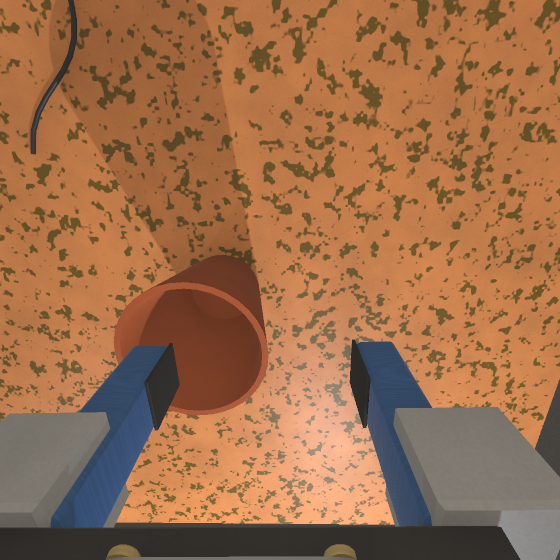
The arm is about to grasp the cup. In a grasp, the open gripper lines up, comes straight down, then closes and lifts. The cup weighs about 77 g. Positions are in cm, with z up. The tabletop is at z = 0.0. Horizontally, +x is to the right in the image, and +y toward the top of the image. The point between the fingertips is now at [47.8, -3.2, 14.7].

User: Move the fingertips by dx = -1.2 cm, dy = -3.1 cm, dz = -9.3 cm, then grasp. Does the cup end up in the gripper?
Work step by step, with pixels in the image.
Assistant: Open fingertips: [209, 320] and [303, 318]
Their height above the table: 5.5 cm
Way in: clear.
The fingers overlap it by 4.3 cm from their tips.
Width at the pads: 0.8 cm
Once gripped, the pads press on it about 5° from head-on.
Weight: about 77 g
Center of mass: [212, 312], 3.7 cm horizontally from the middle of where it's gripped
The pads can hold that.
Answer: Yes.

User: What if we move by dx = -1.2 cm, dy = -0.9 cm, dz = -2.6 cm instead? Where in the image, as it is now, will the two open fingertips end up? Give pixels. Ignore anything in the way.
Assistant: [170, 348] and [310, 345]

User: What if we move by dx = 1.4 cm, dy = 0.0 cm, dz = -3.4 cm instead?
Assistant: [230, 321] and [366, 318]

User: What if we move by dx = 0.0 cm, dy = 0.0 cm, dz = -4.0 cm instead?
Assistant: [203, 315] and [334, 312]

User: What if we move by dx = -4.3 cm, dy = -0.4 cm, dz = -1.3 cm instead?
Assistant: [85, 352] and [238, 349]
